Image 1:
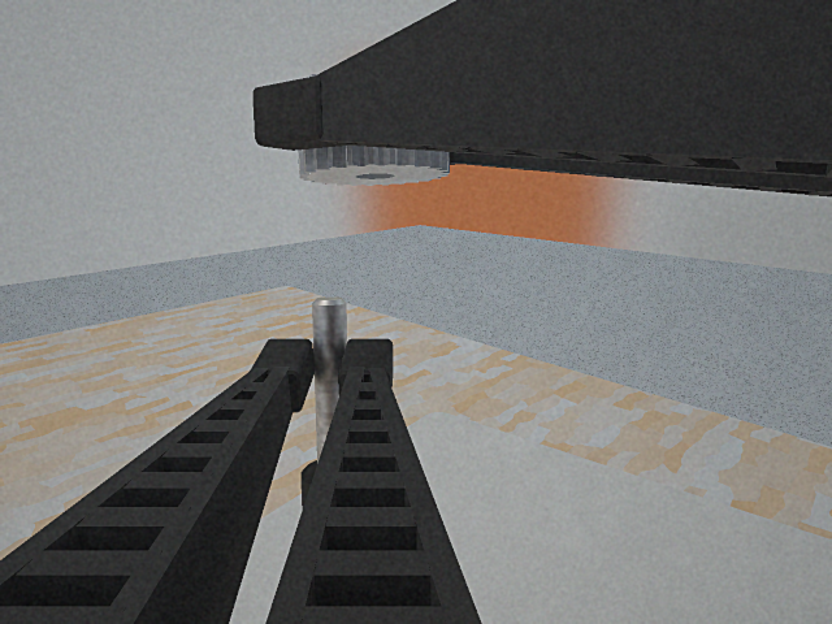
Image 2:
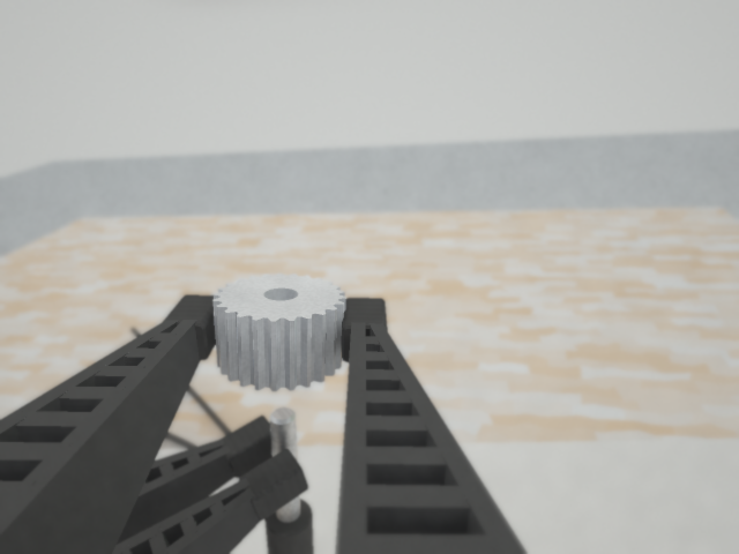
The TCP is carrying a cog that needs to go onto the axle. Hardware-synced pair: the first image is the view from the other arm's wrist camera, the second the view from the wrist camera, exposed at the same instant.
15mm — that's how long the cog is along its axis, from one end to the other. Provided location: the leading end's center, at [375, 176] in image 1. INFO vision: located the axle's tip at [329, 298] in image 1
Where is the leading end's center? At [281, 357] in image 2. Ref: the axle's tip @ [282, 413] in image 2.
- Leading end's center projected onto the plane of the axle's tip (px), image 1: [376, 301]
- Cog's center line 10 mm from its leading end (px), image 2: [281, 317]
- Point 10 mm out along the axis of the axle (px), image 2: [280, 381]
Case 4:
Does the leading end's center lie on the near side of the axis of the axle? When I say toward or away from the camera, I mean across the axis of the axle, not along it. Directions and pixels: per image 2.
Yes
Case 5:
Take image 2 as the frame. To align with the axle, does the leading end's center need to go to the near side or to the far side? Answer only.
Far side
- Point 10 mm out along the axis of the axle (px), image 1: [327, 248]
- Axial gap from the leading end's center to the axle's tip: 23.8 mm
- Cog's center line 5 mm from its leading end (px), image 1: [374, 149]
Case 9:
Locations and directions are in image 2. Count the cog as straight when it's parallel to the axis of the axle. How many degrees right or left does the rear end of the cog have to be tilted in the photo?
2.4° left.
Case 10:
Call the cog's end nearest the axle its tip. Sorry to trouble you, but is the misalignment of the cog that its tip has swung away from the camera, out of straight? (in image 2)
No
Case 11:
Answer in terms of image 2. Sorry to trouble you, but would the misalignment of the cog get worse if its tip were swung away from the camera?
No
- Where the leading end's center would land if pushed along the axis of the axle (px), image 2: [286, 440]
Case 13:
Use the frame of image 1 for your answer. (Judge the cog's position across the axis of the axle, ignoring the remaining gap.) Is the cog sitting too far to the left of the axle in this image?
No
